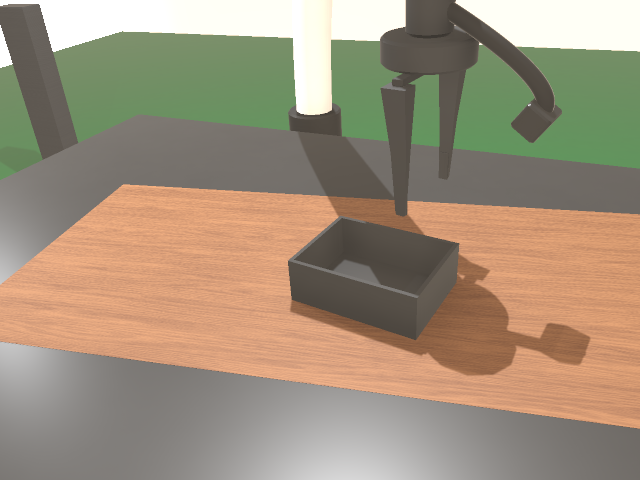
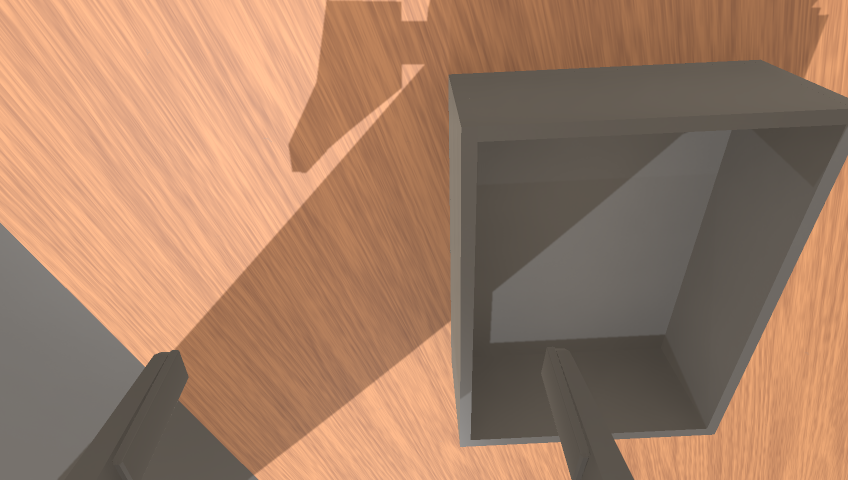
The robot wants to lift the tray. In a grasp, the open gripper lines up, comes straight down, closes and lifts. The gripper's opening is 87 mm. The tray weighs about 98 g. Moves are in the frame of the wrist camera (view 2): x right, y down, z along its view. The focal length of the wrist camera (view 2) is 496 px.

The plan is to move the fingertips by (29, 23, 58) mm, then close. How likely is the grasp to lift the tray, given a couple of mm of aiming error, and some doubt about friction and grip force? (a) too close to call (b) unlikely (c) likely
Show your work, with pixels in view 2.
Open fingertips: (343, 386) and (584, 383)
Their height above the table: 38 mm
Way in: clear.
The fingers overlap it by 6 mm from their tips.
Width at the pads: 3 mm
Once gripped, the pads press on it head-on.
Weight: about 98 g
Center of mass: (589, 262), 58 mm horizontally from the middle of where it's gripped
The pads can hold that.
Answer: c
